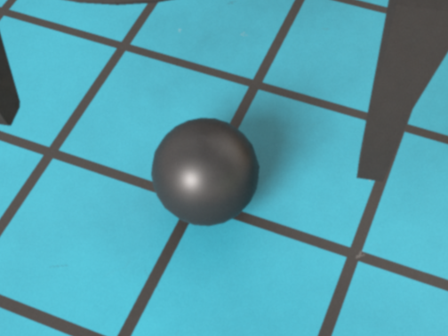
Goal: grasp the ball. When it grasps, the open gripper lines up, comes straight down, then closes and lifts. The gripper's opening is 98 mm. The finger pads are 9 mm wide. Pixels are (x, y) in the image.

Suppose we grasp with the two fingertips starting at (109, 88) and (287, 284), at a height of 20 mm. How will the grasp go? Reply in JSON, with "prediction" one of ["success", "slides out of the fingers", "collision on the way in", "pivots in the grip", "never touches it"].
{"prediction": "success"}
